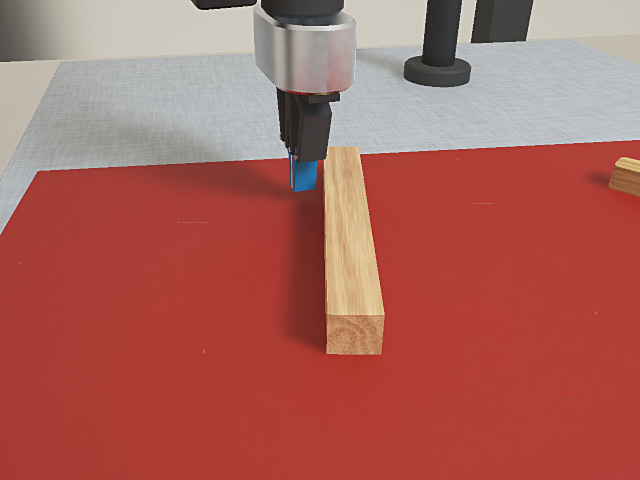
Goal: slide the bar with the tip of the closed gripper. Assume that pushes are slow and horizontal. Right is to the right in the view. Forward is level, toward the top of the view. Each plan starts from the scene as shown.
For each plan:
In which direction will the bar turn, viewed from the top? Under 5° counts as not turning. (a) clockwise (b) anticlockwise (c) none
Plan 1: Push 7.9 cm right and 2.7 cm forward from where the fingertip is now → a
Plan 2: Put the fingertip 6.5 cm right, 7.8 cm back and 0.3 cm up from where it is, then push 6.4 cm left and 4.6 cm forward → b
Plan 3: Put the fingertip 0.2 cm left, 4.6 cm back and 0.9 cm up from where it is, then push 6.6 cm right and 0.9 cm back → a
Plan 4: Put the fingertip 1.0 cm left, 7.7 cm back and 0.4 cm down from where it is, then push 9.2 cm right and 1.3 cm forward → b
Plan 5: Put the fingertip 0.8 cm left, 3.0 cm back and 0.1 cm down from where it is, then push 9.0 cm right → a
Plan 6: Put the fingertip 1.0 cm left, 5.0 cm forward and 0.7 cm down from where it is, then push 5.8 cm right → a
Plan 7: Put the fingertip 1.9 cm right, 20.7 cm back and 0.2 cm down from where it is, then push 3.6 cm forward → c
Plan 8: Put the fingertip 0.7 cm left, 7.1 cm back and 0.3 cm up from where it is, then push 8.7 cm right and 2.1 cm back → b
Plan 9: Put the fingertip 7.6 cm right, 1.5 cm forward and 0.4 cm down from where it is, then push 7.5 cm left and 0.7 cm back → b
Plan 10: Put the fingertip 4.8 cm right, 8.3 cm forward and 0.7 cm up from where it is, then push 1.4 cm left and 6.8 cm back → c
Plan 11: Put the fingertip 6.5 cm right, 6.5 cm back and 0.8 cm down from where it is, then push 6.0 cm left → b
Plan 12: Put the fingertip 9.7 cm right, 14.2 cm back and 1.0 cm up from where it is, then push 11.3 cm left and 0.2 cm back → a
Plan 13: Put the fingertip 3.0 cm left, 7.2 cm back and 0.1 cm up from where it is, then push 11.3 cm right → b
